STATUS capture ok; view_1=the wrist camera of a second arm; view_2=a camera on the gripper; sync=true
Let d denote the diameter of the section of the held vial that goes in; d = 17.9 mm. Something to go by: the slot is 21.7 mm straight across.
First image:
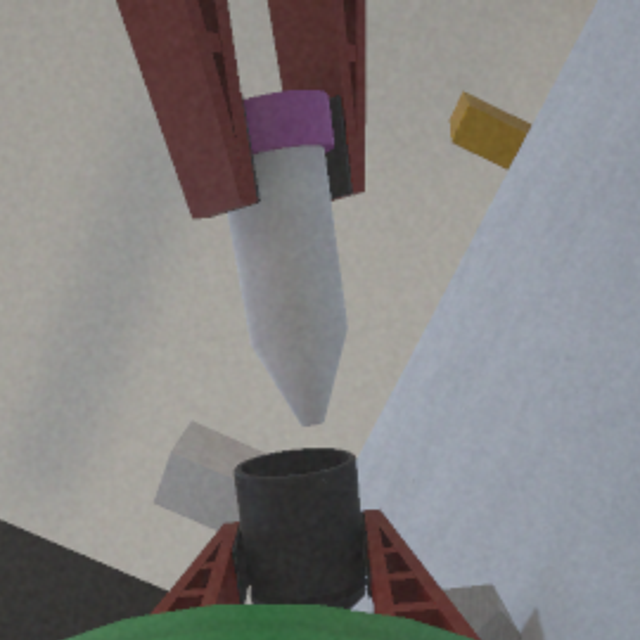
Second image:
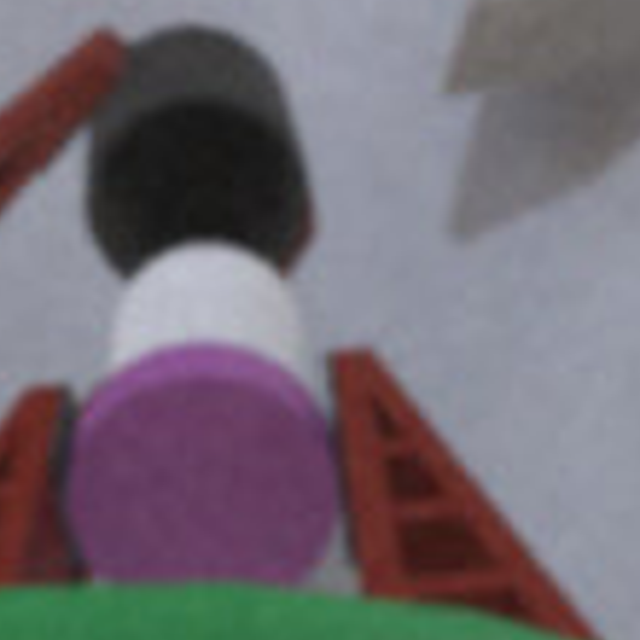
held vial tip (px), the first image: (312, 423)
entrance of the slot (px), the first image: (294, 461)
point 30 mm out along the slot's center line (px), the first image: (277, 302)
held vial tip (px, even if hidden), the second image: (208, 279)
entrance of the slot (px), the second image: (197, 200)
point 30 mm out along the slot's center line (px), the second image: (208, 306)
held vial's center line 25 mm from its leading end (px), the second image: (206, 370)
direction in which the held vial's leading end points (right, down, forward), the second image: [0.04, -0.41, 0.91]
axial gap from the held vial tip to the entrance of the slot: 7.9 mm
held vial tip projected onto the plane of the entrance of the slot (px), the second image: (205, 252)
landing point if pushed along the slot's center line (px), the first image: (316, 464)
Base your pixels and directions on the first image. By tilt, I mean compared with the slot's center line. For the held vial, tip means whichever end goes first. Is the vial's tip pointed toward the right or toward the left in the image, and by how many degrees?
Toward the right, 3°
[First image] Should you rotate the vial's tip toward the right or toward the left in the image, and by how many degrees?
Toward the left, 3°
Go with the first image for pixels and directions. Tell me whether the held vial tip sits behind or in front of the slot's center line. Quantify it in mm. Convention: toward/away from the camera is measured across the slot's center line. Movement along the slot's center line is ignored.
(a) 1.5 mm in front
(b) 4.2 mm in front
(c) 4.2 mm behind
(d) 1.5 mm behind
b
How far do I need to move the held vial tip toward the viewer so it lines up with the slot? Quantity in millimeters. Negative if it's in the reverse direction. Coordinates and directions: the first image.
-4.2
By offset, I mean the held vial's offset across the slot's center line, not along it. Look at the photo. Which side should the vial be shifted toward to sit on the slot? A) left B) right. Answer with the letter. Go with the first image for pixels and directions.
A
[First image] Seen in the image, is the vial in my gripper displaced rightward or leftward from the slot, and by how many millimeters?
Rightward, 4.3 mm
